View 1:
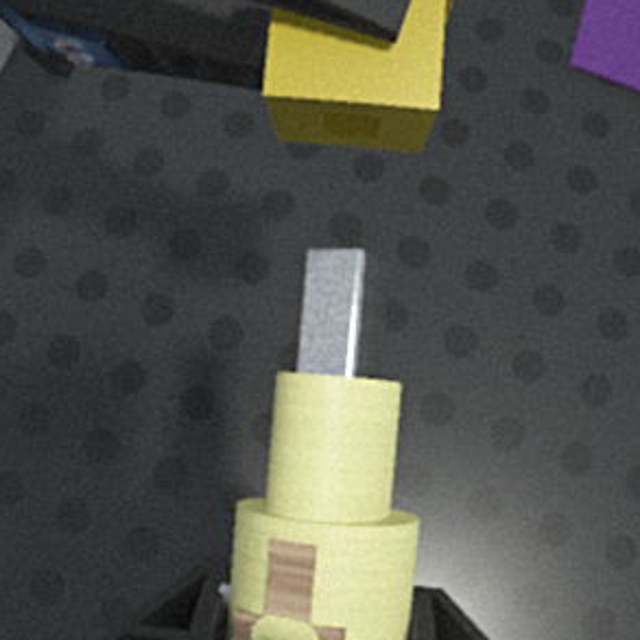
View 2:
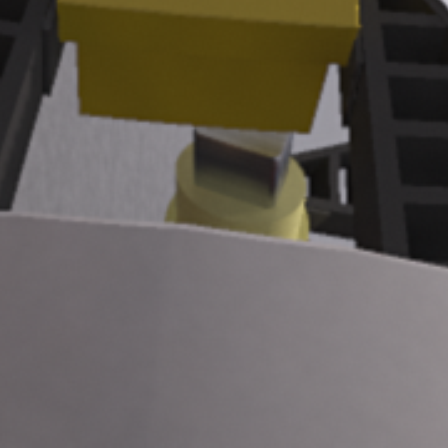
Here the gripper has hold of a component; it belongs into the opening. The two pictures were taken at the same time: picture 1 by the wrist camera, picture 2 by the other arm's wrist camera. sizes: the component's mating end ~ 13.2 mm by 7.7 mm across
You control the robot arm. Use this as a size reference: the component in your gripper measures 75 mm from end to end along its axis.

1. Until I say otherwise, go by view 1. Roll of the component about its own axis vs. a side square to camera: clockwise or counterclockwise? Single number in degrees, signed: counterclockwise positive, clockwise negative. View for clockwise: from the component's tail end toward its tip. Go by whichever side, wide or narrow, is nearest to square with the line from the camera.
18
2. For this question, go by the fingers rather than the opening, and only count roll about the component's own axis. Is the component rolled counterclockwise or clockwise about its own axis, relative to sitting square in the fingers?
counterclockwise
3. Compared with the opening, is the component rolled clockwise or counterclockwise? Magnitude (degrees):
18° counterclockwise
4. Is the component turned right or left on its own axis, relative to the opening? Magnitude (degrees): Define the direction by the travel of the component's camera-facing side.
18° left
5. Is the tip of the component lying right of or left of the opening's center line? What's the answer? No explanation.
right
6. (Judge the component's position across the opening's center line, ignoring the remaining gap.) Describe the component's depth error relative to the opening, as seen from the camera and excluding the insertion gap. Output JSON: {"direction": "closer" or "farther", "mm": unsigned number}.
{"direction": "closer", "mm": 7.6}
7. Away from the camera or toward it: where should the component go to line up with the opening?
Away from it
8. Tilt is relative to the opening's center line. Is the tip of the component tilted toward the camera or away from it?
away
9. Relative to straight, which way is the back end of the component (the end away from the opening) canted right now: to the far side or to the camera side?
Camera side
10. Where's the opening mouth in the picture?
(349, 126)
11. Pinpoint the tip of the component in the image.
(350, 256)
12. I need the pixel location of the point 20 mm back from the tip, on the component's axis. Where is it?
(337, 410)
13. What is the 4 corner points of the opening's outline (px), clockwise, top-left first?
(319, 112), (381, 117), (377, 139), (321, 134)
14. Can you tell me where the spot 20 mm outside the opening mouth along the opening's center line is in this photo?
(337, 267)
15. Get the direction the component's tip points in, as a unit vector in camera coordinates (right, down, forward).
[0.09, -1.00, 0.04]
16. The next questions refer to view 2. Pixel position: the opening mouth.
(199, 52)
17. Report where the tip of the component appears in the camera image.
(244, 125)
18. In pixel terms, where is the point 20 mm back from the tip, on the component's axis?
(239, 190)
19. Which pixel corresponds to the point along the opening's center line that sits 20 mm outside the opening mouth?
(189, 133)
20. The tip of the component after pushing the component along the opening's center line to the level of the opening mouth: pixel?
(259, 47)
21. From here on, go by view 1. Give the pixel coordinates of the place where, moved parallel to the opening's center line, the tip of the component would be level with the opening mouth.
(362, 114)
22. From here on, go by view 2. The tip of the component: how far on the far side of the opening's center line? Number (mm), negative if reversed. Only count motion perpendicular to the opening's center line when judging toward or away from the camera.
2.2
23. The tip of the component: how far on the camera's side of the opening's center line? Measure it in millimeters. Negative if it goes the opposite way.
-2.2
